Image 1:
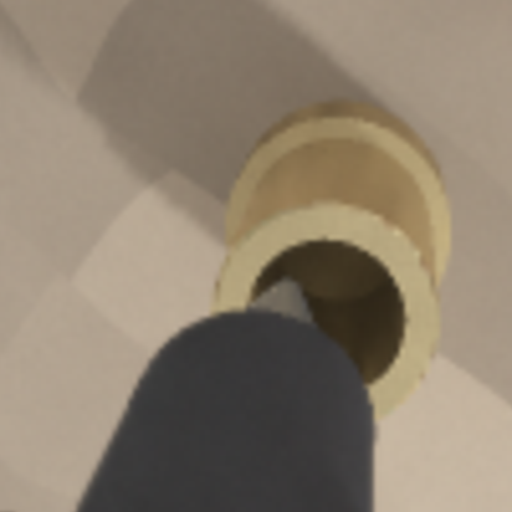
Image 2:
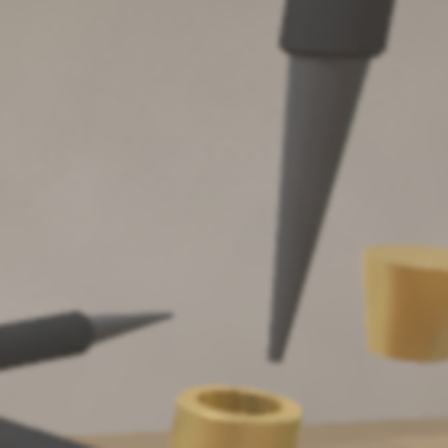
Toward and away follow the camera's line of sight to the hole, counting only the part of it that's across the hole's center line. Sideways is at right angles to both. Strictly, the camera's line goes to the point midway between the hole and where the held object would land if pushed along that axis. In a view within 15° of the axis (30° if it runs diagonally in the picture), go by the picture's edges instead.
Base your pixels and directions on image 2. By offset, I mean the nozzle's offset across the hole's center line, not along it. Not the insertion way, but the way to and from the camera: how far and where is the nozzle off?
2 mm too far from the camera

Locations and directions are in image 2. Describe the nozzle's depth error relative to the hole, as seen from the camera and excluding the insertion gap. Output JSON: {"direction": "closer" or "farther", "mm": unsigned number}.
{"direction": "farther", "mm": 2}

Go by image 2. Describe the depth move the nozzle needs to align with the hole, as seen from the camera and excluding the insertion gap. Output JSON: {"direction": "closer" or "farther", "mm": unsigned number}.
{"direction": "closer", "mm": 2}

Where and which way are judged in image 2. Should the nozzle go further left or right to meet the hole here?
left

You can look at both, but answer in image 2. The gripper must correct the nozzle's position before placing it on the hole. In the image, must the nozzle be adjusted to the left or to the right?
To the left
